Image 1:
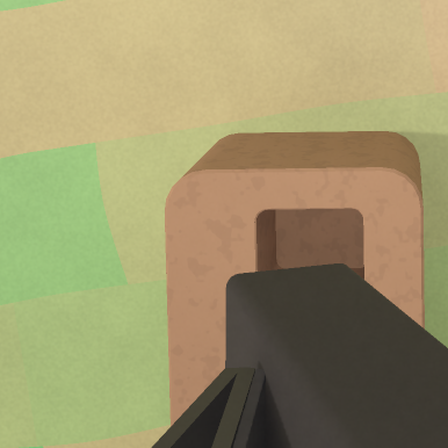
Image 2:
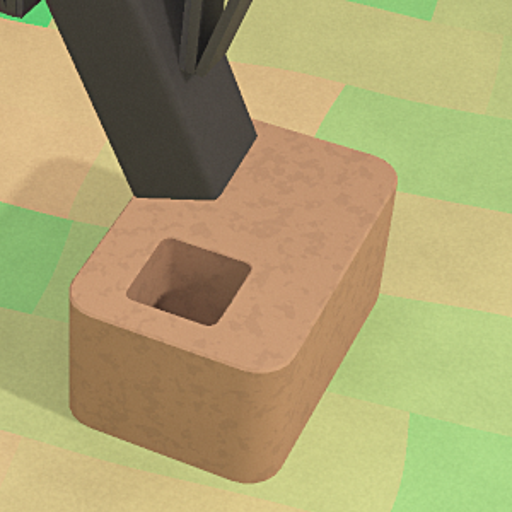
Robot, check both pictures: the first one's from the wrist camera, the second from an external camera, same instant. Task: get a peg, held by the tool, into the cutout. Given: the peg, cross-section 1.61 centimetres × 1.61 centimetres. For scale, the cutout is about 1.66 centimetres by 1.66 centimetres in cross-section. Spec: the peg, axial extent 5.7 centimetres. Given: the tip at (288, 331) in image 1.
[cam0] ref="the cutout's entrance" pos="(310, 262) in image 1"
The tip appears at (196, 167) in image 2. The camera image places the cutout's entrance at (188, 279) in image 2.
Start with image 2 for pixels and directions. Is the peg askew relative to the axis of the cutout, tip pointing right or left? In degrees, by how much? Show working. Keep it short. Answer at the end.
Tip at (196, 167)
30 mm back along its center line: (130, 12)
If it were straight, that would be at (205, 9)
The difference has a component of 75.3 px left
At about 6.85 px/mm, that's 75.3 / 6.85 = 11.0 mm
Its back end leans asin(11.0 / 30) = 22° that way, so its tip points right
=> Right, 22°
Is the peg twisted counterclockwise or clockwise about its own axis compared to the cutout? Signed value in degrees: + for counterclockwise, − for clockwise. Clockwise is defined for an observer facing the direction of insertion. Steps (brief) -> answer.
Across its tip, its midline runs from (156, 166) to (237, 168)
Matched to the cutout, that would run from (156, 167) to (237, 167)
So it's rolled about 2° clockwise
=> -2
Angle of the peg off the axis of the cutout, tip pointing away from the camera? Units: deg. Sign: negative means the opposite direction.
-3
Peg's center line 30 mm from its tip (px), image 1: (363, 430)
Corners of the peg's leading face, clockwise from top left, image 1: (230, 278), (345, 266), (344, 381), (229, 399)
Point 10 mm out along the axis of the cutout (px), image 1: (302, 286)
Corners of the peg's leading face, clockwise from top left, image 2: (176, 136), (256, 137), (216, 200), (136, 197)
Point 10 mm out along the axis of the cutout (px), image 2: (191, 235)
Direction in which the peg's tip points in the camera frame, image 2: [0.39, 0.67, 0.63]
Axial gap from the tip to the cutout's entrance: 24.5 mm
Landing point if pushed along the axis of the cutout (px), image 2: (189, 279)
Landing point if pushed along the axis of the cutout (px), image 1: (309, 262)
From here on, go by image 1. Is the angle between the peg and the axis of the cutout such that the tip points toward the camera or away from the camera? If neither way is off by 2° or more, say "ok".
Away
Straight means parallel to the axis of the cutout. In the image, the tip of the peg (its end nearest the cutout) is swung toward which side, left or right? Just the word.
left
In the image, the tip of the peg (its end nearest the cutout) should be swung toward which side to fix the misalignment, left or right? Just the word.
right
